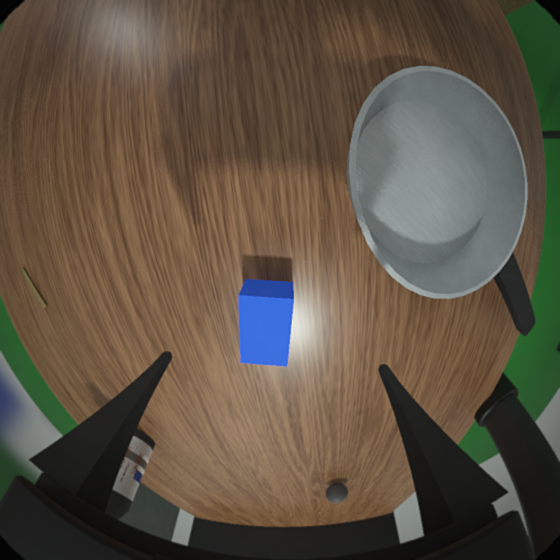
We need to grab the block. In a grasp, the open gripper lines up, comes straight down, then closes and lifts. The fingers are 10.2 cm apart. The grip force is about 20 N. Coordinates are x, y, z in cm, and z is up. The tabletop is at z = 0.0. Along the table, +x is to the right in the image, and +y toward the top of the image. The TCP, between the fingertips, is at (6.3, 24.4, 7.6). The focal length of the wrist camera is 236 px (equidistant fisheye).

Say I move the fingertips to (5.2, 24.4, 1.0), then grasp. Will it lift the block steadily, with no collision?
Yes
